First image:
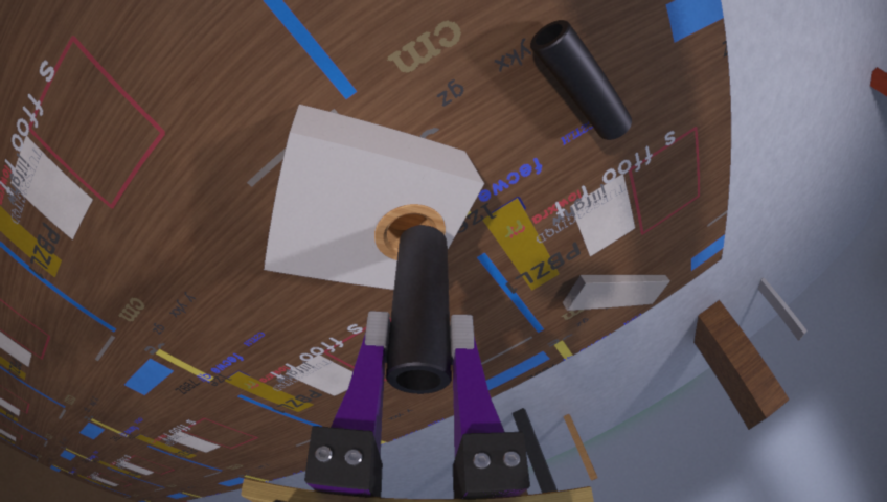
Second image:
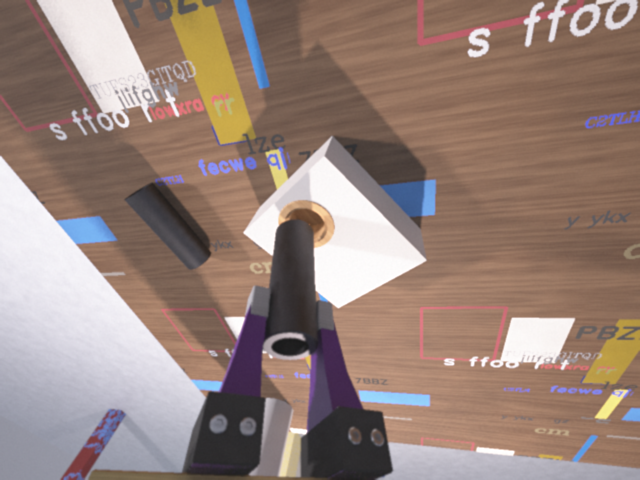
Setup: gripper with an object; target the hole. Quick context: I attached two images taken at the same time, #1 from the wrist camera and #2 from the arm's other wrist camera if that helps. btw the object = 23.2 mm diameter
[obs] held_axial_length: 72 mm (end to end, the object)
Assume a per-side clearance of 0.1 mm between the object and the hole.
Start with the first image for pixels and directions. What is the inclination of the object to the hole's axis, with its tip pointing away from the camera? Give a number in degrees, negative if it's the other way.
2
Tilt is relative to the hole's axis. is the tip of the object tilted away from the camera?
yes
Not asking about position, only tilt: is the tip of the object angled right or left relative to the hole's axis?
Right
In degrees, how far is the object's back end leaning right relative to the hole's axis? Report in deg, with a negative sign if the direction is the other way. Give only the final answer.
-12
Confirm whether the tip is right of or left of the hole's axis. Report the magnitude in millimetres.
Right, 5 mm
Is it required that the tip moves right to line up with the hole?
No
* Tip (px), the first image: [423, 244]
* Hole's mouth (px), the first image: [410, 235]
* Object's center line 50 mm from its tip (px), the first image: [419, 329]
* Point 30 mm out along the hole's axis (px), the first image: [421, 278]
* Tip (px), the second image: [294, 234]
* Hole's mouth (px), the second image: [305, 226]
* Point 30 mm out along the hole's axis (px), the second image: [294, 257]
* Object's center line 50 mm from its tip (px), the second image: [291, 303]
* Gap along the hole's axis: 10 mm
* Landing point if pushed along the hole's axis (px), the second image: [298, 225]
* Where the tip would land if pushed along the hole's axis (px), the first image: [419, 231]
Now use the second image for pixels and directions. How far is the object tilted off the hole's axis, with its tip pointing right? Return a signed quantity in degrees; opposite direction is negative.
-12
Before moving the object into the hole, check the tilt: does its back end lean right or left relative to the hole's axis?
Right
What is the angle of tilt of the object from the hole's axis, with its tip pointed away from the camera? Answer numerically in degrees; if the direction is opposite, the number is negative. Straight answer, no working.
0
